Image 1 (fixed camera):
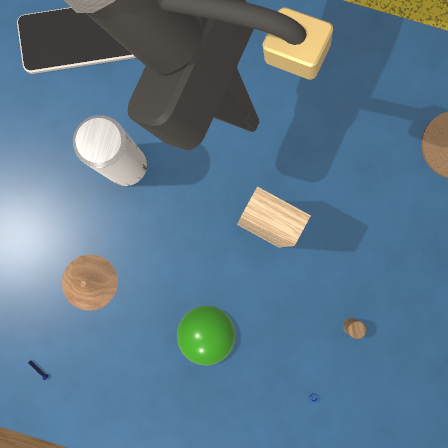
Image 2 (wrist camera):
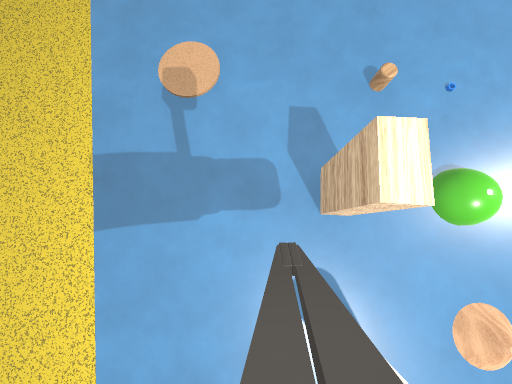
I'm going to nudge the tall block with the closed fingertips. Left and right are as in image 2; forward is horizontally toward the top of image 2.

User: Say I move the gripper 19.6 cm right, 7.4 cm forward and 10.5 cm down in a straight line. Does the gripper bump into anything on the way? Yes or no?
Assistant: Yes
